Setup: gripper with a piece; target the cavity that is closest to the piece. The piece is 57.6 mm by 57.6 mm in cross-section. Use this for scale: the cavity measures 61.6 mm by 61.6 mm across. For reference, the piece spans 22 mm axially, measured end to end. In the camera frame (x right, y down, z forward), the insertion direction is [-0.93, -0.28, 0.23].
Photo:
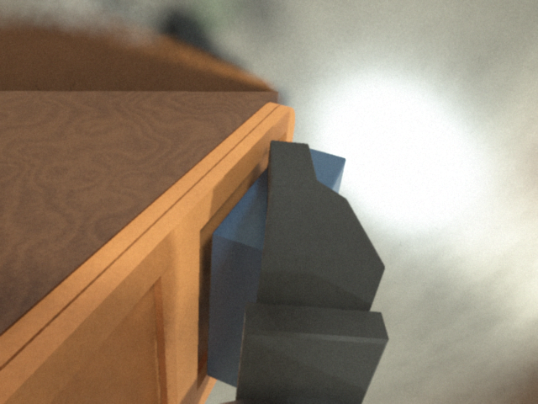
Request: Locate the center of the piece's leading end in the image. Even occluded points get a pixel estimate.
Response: [248, 252]
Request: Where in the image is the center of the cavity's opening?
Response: [244, 253]
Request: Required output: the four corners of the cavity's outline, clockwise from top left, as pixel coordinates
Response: [285, 136], [267, 264], [200, 383], [203, 232]
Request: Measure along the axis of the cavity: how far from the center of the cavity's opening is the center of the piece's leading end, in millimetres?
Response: 1 mm
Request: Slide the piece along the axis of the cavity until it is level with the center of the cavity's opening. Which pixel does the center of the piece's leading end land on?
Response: [244, 251]
